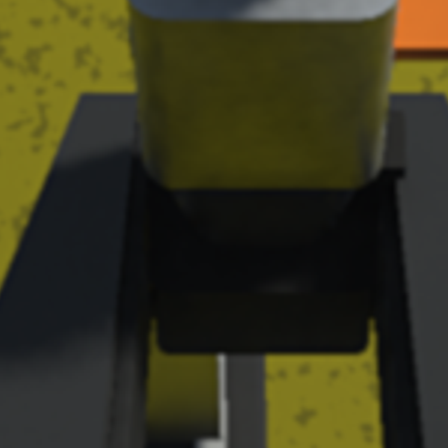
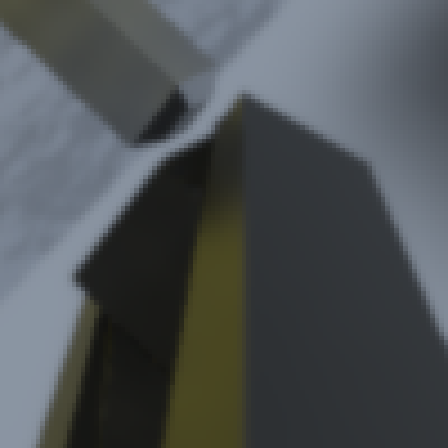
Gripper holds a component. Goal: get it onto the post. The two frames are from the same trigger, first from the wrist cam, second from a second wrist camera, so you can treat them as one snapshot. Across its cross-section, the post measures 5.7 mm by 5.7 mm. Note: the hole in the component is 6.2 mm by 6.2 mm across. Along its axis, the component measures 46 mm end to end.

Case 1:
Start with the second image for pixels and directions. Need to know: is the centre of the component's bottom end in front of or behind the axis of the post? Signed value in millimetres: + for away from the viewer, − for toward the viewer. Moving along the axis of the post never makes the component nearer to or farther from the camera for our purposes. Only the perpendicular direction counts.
2
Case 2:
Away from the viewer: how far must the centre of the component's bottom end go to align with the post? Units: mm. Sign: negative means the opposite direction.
-2
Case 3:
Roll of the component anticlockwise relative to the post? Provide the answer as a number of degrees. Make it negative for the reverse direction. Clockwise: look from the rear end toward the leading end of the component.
-2
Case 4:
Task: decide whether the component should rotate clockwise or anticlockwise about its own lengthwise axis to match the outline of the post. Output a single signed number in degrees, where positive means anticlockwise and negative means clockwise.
2
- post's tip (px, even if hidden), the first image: x=162, y=259
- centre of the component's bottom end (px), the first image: x=262, y=256
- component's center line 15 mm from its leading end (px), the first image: x=262, y=141
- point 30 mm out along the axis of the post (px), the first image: x=136, y=2
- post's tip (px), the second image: x=188, y=119
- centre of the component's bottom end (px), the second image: x=155, y=196
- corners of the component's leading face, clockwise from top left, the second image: x=162, y=155, x=240, y=115, x=148, y=233, x=64, y=281
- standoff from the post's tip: 1 mm
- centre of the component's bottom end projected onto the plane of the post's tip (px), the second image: x=138, y=181
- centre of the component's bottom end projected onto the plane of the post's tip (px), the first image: x=262, y=266
